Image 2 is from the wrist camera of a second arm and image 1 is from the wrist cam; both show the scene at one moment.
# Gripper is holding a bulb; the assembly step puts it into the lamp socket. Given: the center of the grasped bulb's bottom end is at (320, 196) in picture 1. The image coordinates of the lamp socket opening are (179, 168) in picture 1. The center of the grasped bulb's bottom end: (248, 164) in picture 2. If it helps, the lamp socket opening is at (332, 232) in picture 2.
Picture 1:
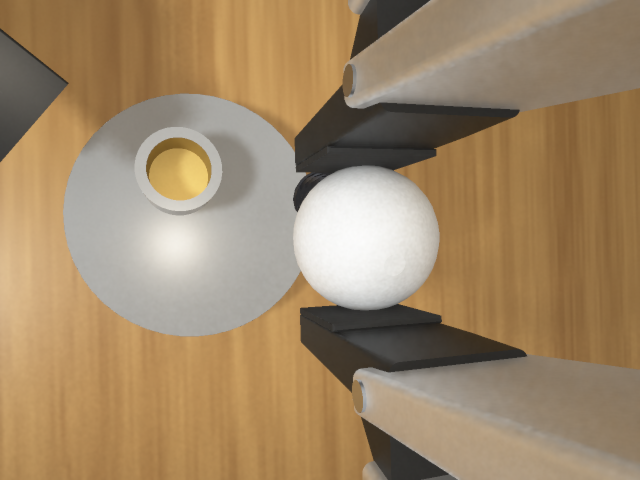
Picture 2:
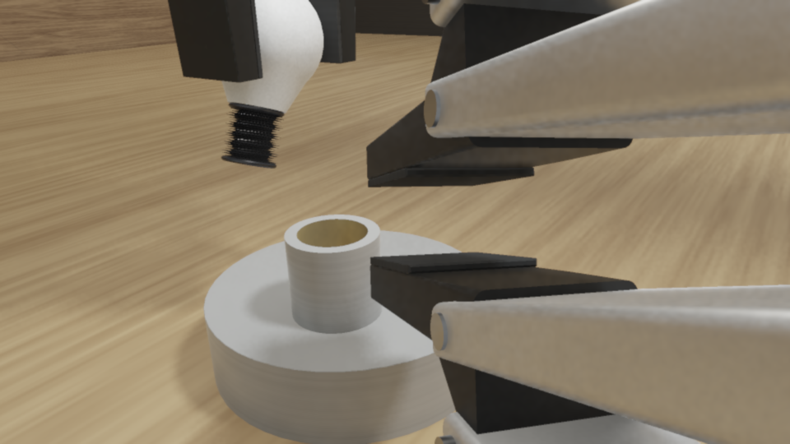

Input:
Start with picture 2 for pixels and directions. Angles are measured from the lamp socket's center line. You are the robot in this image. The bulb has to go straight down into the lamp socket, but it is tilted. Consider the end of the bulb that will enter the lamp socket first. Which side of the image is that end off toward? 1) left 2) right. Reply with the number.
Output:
1
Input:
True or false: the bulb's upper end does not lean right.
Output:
false
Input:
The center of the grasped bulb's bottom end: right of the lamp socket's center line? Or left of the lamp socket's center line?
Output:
left
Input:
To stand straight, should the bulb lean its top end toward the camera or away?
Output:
toward
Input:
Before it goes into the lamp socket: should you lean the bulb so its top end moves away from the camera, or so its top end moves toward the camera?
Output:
toward
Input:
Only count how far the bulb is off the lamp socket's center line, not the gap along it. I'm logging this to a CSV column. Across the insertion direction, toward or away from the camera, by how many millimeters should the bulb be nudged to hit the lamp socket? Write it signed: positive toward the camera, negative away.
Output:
35
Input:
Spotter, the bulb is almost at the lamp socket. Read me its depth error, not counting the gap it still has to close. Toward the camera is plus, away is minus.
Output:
-35 mm
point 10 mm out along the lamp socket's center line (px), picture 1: (179, 163)
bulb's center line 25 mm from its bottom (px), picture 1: (348, 222)
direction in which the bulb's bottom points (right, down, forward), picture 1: [-0.28, -0.33, 0.90]
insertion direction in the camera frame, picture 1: [-0.28, 0.01, 0.96]
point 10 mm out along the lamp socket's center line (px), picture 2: (329, 195)
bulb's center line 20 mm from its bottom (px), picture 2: (258, 97)
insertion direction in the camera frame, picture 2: [0.02, 0.92, 0.38]
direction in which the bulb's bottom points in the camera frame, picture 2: [-0.17, 0.98, 0.10]
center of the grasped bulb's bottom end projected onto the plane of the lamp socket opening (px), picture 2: (252, 195)
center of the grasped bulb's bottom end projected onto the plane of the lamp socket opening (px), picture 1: (311, 199)
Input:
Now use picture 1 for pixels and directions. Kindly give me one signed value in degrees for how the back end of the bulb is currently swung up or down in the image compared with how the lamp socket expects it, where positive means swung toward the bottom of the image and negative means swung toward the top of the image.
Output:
+20°
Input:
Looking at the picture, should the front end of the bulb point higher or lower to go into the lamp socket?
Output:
lower
